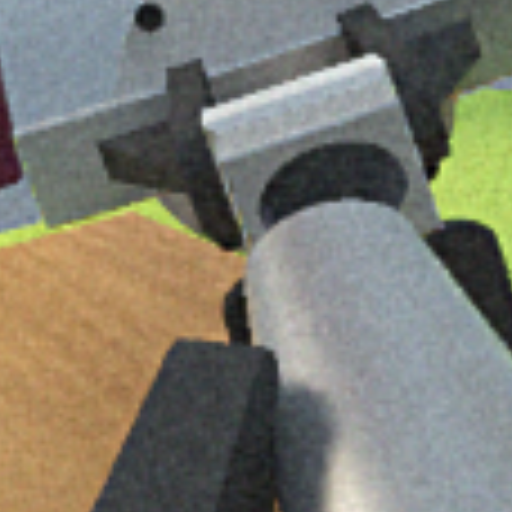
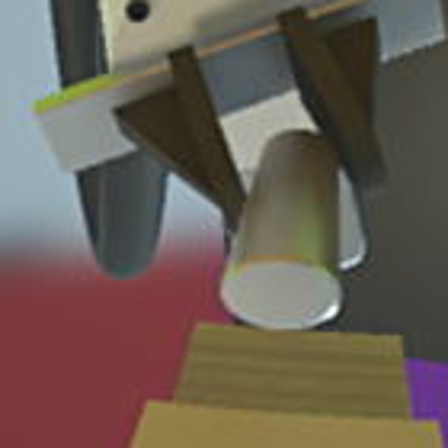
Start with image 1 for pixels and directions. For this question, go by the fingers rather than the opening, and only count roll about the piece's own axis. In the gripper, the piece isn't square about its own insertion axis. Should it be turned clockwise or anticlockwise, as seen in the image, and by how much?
clockwise, 20°
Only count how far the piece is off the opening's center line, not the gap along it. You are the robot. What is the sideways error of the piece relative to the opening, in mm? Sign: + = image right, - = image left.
-2.4 mm
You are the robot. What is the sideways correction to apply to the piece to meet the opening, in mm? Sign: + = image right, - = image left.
+2.4 mm
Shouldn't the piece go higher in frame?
Yes
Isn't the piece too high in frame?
No
